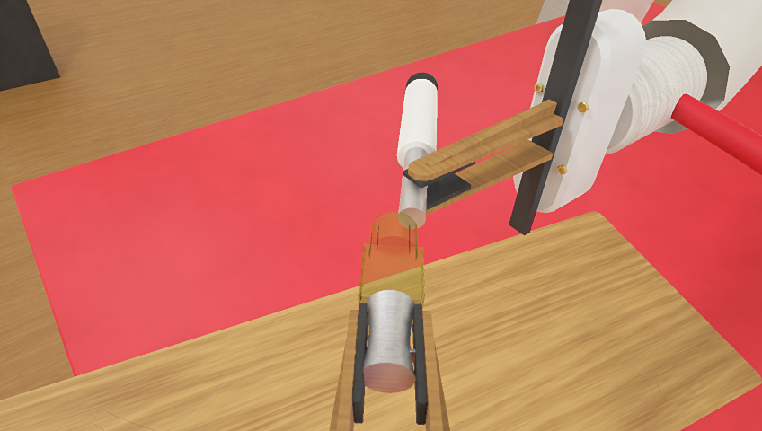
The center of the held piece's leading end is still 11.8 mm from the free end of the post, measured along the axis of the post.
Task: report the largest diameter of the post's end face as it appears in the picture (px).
28

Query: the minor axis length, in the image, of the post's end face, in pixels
21

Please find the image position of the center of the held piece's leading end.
[394, 229]

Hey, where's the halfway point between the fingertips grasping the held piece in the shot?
[390, 315]

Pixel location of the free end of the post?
[411, 218]

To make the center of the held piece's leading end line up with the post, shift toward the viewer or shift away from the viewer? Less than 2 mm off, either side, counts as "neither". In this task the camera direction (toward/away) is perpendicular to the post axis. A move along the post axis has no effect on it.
Away

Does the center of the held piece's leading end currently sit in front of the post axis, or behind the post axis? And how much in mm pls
4.3 mm in front

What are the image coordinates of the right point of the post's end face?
[425, 220]

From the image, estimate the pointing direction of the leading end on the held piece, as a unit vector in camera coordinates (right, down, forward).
[0.06, -0.65, 0.76]

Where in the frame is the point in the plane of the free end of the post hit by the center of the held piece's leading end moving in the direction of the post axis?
[396, 208]

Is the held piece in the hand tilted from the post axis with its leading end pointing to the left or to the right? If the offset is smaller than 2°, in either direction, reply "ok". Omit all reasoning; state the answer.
Left

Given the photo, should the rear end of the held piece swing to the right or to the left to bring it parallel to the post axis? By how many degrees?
3° left

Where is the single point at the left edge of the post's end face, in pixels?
[397, 217]

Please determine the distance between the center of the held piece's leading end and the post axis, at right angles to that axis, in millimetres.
7.3
